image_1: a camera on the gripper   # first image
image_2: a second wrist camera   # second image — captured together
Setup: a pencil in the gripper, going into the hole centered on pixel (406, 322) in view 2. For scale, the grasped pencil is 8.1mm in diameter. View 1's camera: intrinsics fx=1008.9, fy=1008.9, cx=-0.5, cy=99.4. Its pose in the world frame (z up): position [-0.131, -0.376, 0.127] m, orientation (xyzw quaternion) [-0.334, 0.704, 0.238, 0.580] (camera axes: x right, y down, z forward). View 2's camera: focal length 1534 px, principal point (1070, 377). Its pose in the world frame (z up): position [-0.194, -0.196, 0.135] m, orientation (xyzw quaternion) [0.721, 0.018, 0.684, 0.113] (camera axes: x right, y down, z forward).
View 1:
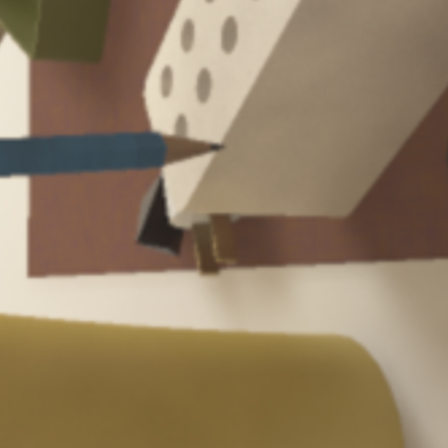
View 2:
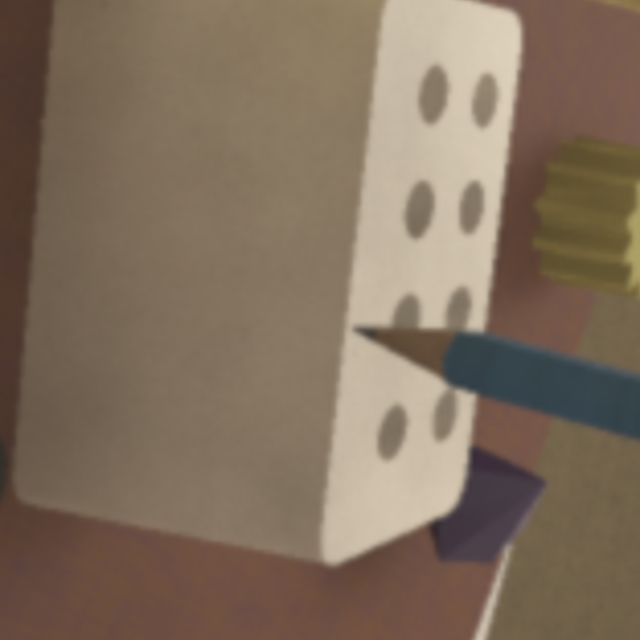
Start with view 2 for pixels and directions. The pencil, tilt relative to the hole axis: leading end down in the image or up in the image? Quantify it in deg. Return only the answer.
4 deg up
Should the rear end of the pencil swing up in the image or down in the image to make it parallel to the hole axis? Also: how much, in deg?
4 deg up
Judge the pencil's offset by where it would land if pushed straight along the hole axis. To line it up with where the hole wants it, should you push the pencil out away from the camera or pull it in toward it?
Push out
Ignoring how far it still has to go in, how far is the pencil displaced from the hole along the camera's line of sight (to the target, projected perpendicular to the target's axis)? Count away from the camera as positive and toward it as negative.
-29.2 mm
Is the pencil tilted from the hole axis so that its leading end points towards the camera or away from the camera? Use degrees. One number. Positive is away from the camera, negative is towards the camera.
8
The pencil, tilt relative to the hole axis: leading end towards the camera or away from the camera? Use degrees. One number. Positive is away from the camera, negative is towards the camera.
8
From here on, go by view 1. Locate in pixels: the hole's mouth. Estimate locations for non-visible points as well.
(229, 35)
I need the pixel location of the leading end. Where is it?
(223, 146)
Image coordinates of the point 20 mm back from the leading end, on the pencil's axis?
(134, 151)
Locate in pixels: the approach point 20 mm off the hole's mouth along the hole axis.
(142, 29)
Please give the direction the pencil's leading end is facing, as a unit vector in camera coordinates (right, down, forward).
[0.94, -0.03, 0.34]
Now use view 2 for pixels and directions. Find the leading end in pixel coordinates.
(354, 328)
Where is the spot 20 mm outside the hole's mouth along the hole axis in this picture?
(540, 348)
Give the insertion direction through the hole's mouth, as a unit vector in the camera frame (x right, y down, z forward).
[-0.98, -0.19, 0.04]
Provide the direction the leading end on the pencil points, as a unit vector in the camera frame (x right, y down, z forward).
[-0.95, -0.25, 0.18]
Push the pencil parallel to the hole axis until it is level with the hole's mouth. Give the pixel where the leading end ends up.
(294, 316)
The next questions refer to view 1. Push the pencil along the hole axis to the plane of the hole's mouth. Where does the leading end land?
(259, 148)
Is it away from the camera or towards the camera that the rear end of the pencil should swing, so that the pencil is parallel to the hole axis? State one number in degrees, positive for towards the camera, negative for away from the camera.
-8
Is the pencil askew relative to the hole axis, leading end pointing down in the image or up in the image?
Up
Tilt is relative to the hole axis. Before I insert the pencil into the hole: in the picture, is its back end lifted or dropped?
Dropped
